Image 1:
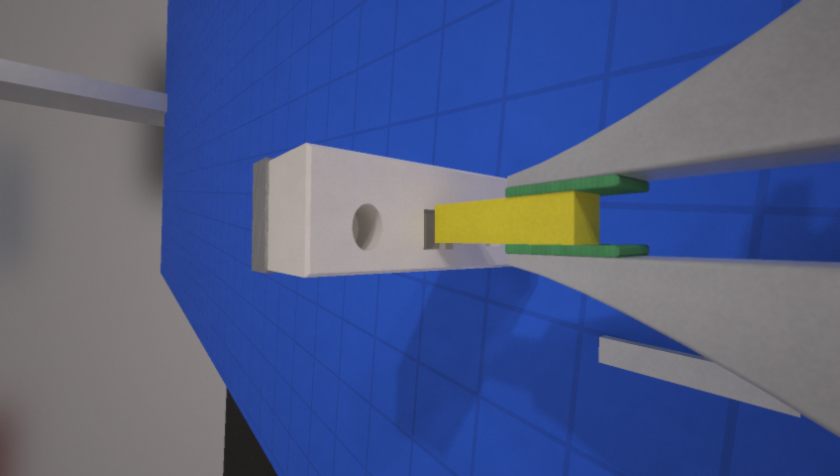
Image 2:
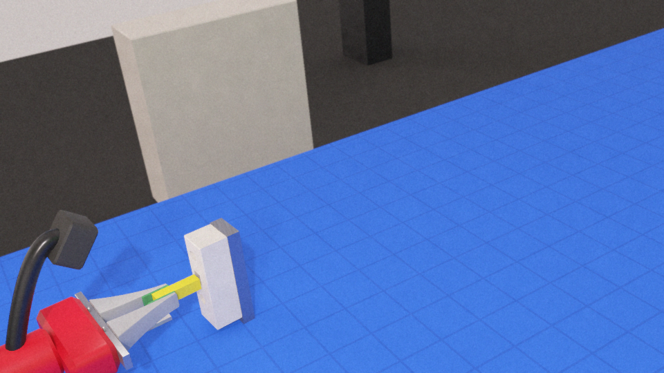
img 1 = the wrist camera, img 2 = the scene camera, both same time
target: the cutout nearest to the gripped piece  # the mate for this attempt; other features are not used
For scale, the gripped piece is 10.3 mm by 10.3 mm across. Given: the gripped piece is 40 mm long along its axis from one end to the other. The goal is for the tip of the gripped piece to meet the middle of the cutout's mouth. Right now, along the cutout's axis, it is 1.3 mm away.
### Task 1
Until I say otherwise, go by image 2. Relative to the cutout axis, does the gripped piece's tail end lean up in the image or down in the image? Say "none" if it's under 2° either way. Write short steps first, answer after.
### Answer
Tip at (197, 281)
20 mm back along its center line: (177, 291)
If it were straight, that would be at (177, 291)
The difference has a component of 0.0 px up in the image
At about 1.17 px/mm, that's 0.0 / 1.17 = 0.0 mm
Its tail end leans asin(0.0 / 20) = 0° that way
Answer: none
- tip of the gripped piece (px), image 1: (448, 224)
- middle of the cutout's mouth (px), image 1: (438, 229)
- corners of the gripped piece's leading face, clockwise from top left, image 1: (434, 204), (461, 206), (461, 242), (434, 242)
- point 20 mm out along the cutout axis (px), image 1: (495, 228)
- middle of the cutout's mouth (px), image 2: (197, 277)
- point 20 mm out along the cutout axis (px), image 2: (177, 287)
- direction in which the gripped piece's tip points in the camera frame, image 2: [0.79, -0.35, 0.49]
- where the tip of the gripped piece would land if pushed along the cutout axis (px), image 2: (199, 280)
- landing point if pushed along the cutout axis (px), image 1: (445, 224)
